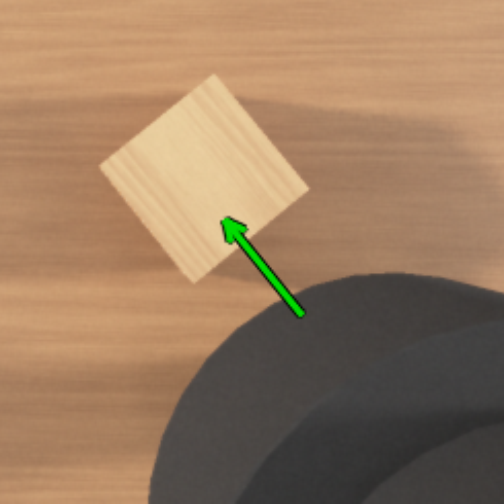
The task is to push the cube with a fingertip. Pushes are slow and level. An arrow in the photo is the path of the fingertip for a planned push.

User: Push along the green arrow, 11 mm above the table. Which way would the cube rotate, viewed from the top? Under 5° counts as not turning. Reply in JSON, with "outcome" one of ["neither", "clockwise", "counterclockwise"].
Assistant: {"outcome": "neither"}
